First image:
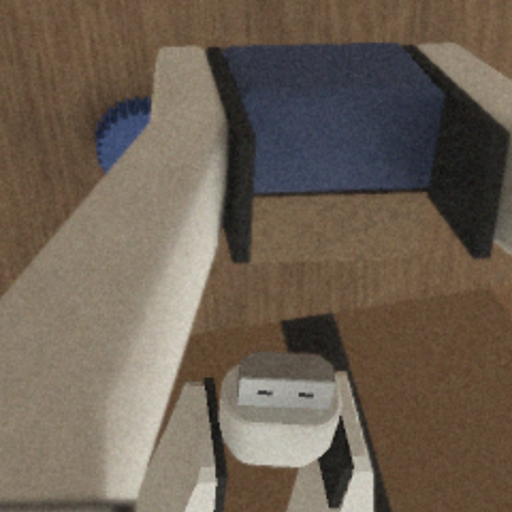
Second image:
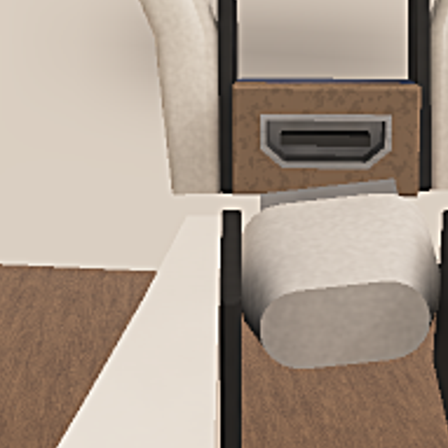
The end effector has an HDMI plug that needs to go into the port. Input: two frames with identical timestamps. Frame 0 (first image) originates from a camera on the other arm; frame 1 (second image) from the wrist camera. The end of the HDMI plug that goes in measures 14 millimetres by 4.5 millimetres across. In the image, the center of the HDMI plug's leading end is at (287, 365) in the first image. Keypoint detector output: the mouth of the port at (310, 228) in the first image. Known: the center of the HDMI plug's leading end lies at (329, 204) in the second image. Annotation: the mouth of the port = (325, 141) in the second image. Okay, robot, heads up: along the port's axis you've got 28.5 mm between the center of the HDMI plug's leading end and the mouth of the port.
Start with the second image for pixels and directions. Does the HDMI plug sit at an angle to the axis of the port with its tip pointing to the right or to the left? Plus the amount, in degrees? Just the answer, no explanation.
2° left

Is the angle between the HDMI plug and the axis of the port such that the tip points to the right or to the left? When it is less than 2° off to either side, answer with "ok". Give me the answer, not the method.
left

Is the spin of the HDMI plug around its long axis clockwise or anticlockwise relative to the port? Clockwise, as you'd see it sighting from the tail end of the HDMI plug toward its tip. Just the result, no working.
anticlockwise

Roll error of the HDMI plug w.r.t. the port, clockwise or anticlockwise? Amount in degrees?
7° anticlockwise

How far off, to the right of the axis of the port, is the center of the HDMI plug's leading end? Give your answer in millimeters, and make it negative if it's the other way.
0.1

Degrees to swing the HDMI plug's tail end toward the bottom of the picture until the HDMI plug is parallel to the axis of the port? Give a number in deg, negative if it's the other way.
-17

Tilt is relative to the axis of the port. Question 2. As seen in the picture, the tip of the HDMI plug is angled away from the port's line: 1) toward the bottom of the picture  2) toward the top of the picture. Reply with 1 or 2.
2

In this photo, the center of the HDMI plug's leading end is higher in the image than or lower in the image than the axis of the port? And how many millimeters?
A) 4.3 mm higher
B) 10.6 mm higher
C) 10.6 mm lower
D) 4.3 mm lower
D

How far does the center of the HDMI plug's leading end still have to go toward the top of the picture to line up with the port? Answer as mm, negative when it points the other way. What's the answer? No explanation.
4.3
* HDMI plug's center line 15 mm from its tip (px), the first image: (278, 410)
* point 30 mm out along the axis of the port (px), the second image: (328, 165)
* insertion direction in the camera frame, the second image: [0.04, -0.17, 0.98]
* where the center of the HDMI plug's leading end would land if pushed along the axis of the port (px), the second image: (326, 176)
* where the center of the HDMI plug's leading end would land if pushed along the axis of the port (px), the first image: (303, 208)

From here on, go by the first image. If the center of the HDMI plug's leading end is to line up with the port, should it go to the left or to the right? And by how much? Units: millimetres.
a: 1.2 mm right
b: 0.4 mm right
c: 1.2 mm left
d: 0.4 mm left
a
